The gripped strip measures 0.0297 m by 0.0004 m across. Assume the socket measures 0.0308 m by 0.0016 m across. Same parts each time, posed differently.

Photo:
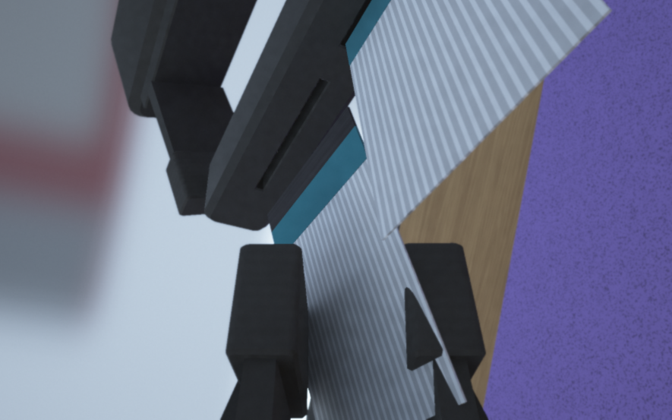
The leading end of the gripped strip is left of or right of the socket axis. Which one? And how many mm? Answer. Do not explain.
right, 3 mm

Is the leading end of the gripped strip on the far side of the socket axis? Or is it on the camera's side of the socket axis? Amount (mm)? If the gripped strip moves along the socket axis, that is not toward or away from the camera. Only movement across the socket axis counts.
camera's side, 5 mm

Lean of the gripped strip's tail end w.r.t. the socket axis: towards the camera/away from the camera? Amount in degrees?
away, 7.3°

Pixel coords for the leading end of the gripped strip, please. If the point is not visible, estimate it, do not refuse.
(303, 167)

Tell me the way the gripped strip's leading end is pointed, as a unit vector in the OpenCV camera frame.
[-0.24, -0.81, 0.54]

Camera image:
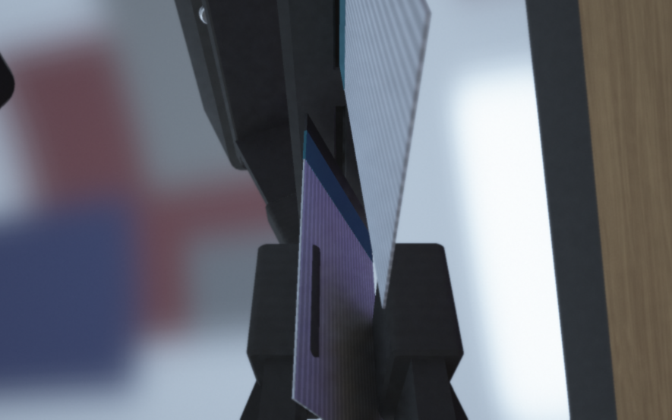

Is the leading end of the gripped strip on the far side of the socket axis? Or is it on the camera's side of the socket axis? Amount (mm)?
camera's side, 2 mm

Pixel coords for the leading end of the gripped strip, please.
(341, 172)

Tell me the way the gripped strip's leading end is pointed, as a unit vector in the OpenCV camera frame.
[0.02, -0.76, 0.65]

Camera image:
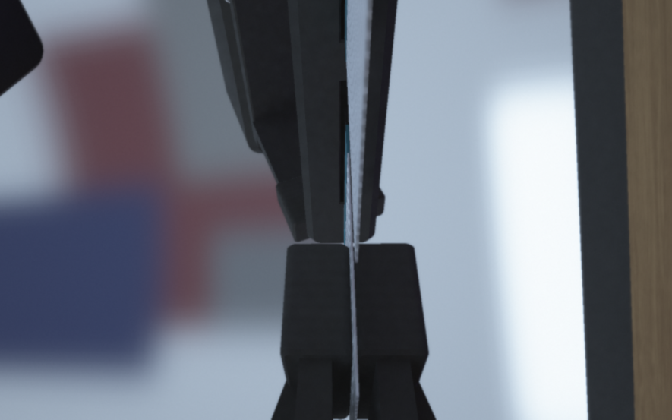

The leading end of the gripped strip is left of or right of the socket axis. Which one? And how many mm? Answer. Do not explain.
0 mm

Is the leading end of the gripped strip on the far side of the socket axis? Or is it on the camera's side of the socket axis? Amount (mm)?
0 mm

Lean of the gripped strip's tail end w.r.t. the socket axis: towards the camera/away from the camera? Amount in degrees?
0.0°

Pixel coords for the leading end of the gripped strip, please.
(345, 172)

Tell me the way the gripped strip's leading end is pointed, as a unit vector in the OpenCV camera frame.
[0.02, -0.76, 0.65]
